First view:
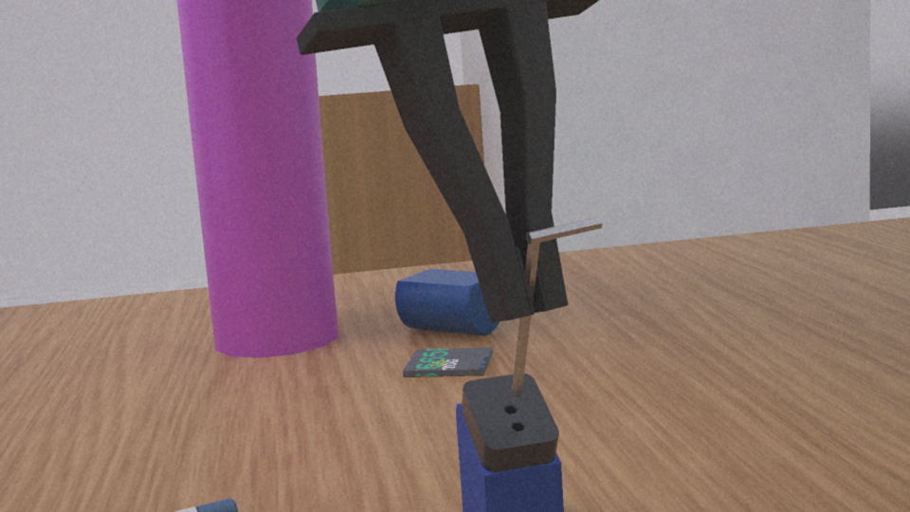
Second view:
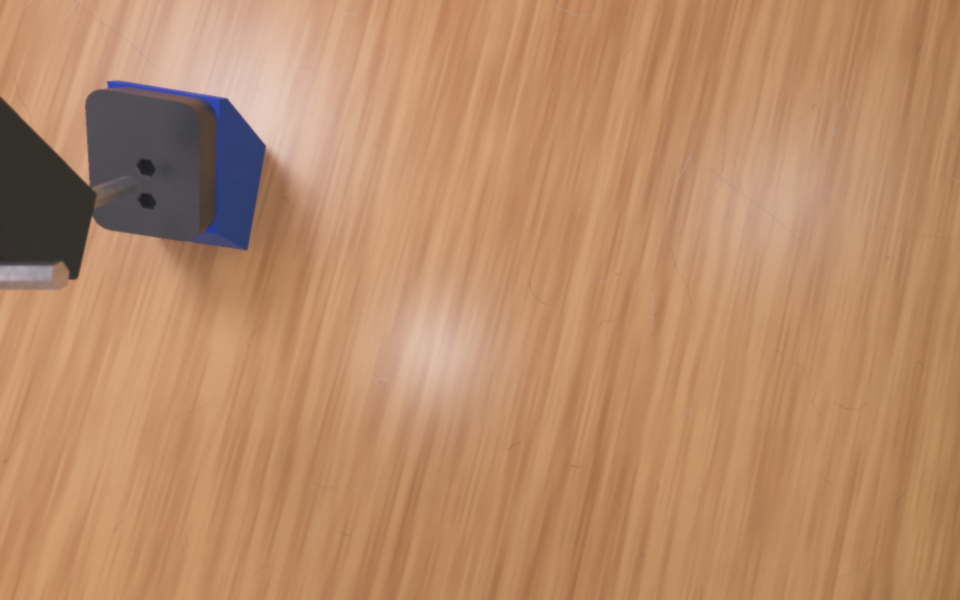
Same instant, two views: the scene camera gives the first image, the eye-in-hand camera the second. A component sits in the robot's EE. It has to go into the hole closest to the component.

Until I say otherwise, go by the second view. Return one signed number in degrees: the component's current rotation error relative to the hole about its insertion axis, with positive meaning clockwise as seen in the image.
-9
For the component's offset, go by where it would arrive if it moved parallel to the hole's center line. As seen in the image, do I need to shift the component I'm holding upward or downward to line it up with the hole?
upward
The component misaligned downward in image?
Yes
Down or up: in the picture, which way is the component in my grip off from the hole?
down
